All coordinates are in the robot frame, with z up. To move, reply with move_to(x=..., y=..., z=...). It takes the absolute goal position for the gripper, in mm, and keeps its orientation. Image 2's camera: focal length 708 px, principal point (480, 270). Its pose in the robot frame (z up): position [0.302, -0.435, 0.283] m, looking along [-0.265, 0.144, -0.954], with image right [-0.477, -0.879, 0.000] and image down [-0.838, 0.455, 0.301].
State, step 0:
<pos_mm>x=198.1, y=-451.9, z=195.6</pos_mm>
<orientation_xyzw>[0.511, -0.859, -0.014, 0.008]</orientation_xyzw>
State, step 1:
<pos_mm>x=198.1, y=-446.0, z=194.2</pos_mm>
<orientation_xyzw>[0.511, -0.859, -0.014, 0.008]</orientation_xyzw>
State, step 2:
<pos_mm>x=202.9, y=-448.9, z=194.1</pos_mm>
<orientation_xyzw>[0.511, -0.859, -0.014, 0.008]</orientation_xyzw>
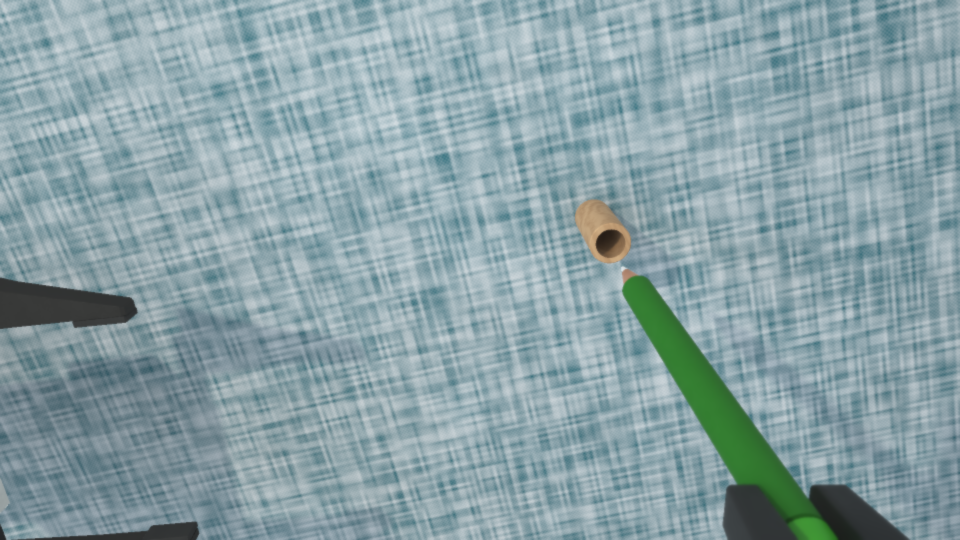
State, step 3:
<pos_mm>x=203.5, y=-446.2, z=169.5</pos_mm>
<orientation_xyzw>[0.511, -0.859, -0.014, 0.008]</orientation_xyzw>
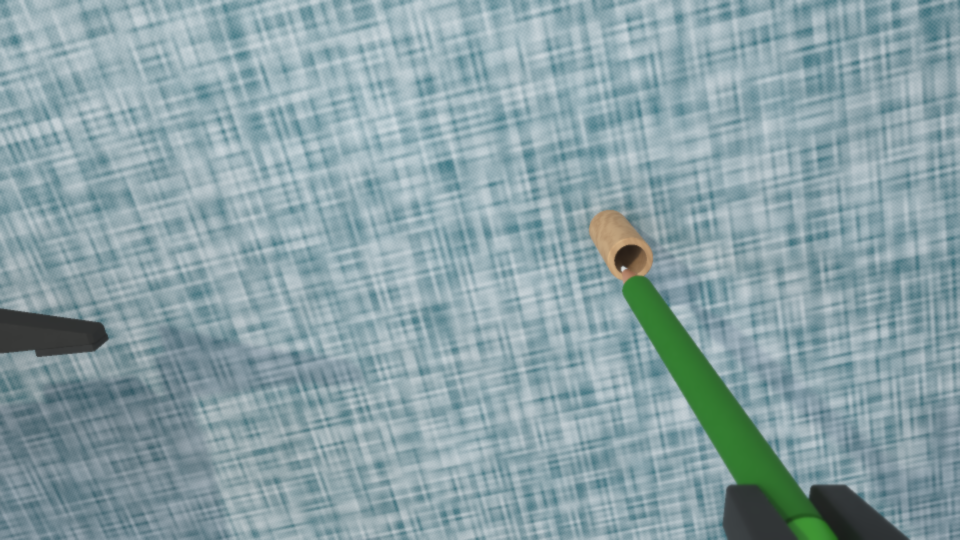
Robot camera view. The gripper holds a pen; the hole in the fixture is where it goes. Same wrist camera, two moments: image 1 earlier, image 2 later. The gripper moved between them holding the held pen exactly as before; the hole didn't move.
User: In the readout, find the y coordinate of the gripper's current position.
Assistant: -446.2 mm
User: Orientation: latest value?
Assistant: [0.511, -0.859, -0.014, 0.008]
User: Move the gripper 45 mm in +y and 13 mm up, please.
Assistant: move_to(x=203.5, y=-401.2, z=182.5)
